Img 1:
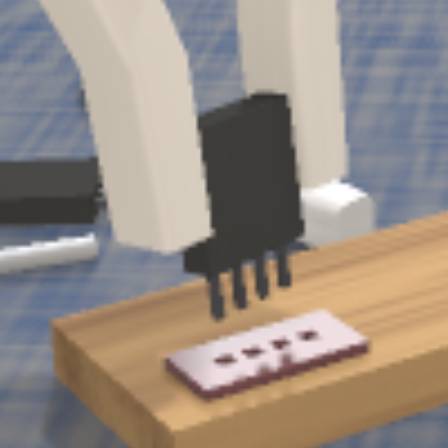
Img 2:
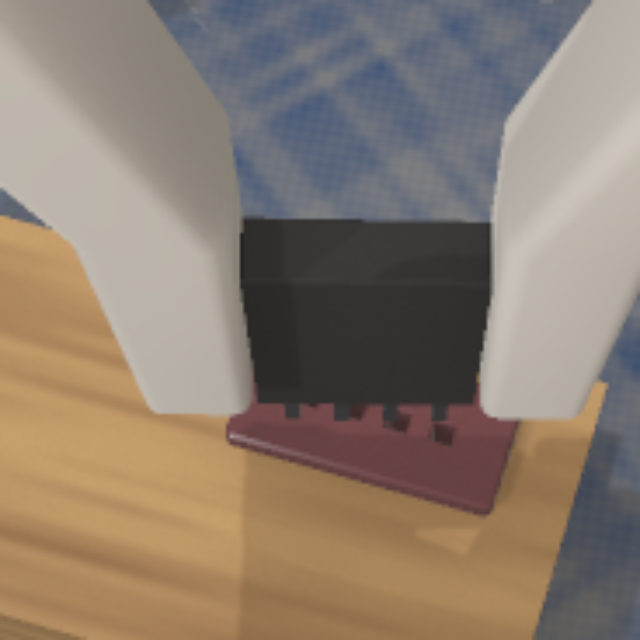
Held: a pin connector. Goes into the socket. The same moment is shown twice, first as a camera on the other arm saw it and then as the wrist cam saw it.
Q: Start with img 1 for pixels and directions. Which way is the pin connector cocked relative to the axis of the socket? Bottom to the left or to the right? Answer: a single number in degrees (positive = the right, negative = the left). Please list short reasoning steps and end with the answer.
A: Bottom at x=252, y=302
30 mm back along its center line: x=229, y=124
If it were straight, that would be at x=242, y=127
The difference has a component of 13.4 px to the left
At about 6.42 px/mm, that's 13.4 / 6.42 = 2.1 mm
Its top leans asin(2.1 / 30) = 4° that way, so its bottom points to the right
Answer: +4

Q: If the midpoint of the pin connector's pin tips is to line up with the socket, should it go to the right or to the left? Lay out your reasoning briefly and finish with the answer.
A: Bottom at x=252, y=302, socket at x=267, y=347
Gap along the axis ≈ 6.5 mm
Pushed straight in, it lands at x=254, y=338
Its miss has a component of 11.8 px to the left
Scale that way ≈ 6.21 px/mm
Offset = 11.8 / 6.21 = 1.9 mm
Answer: Right

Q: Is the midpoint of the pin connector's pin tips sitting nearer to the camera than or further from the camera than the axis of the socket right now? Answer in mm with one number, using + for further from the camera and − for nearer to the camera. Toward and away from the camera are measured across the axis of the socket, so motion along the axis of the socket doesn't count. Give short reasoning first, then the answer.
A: Img 1: bottom at x=252, y=302, socket at x=267, y=347
Img 2: bottom at x=366, y=413, socket at x=376, y=413
Let g be the gap along the axis, d the offset away from img 1's camera, and s the offset to the right in img 1
s ≈ -1.9 mm
In img 1 it looks 7.4 mm out along the axis: 0.9 g + 0.45 d = 7.4
In img 2 it looks -0.1 mm out along the axis: 0.51 g - 0.62 d + 0.59 s = -0.1
Solving: g = 6.4 mm, d = 3.6 mm
Answer: +3.6

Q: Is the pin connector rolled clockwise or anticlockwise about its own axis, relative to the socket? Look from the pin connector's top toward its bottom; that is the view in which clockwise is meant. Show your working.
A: Across its bottom, its midline runs from x=215, y=320 to x=288, y=285
Matched to the socket, that would run from x=206, y=317 to x=297, y=288
So it's rolled about 17° anticlockwise
Answer: Anticlockwise
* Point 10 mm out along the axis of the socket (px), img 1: x=264, y=291
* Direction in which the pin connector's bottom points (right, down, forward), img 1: [0.11, 0.95, 0.29]
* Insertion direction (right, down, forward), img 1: [0.03, 0.94, 0.35]
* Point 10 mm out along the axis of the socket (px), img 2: x=377, y=363
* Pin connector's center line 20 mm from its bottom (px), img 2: x=366, y=320
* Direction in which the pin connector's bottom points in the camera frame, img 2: [-0.04, 0.24, 0.97]
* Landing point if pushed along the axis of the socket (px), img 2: x=366, y=444
